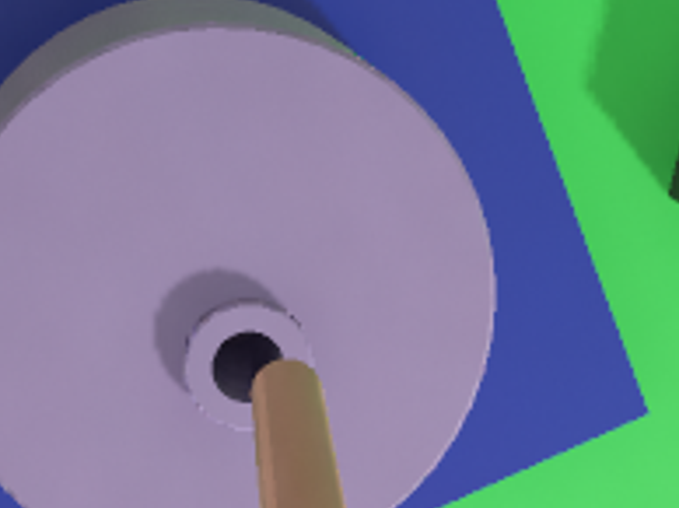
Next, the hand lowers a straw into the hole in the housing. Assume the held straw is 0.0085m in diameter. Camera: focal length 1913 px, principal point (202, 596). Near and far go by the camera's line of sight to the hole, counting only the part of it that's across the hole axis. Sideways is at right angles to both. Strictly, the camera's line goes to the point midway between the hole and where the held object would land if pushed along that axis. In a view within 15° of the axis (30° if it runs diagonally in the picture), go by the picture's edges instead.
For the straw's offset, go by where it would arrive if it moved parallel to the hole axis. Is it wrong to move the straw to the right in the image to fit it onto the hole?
Yes
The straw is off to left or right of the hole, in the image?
Right
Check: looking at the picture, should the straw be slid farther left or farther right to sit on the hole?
Farther left
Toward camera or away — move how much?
3.7 mm away from the camera.
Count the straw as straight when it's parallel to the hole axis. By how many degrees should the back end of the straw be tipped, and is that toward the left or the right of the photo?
5°, toward the right.
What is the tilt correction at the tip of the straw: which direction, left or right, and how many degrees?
Left, 5°
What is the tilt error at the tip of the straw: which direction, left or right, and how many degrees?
Right, 5°
